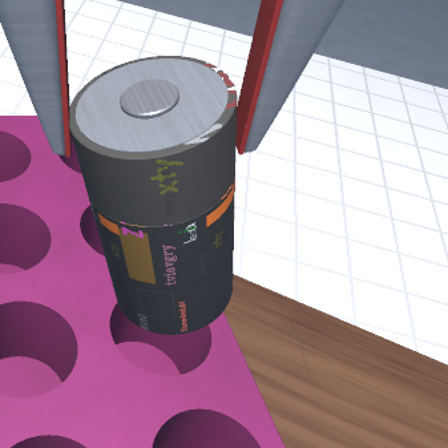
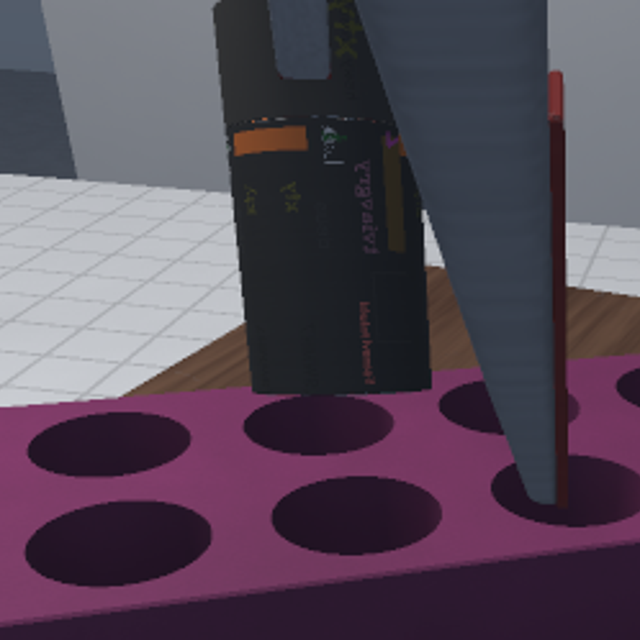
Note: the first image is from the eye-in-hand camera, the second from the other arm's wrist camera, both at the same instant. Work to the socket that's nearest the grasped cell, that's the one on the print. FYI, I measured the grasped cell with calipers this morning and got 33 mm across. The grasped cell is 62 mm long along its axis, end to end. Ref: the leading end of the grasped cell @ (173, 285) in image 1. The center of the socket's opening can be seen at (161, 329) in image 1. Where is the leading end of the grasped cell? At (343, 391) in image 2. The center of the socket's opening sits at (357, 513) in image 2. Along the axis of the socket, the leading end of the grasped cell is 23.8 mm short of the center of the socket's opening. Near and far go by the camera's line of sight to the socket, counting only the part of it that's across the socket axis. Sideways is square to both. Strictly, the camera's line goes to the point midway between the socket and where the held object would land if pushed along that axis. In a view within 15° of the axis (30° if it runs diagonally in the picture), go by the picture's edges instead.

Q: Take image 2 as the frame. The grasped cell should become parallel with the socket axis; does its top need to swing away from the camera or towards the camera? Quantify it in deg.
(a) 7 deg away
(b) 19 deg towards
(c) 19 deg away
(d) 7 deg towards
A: b
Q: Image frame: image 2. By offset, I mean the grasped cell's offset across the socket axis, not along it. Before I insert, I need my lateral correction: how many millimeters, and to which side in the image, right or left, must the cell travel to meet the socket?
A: 0.8 mm, right
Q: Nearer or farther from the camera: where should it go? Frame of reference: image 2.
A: nearer
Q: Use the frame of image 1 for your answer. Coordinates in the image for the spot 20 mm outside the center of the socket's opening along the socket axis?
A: (177, 291)
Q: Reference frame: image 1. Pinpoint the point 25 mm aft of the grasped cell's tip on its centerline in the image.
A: (165, 226)
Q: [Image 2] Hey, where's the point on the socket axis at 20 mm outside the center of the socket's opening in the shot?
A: (349, 416)
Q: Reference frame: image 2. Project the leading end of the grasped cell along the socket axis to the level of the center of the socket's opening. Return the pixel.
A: (353, 507)
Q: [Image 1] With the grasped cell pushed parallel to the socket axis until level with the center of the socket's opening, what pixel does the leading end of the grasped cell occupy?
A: (153, 331)
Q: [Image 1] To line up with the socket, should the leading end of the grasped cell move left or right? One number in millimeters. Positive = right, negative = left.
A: 1.9
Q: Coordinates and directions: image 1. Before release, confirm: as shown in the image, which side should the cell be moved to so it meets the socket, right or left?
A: Right
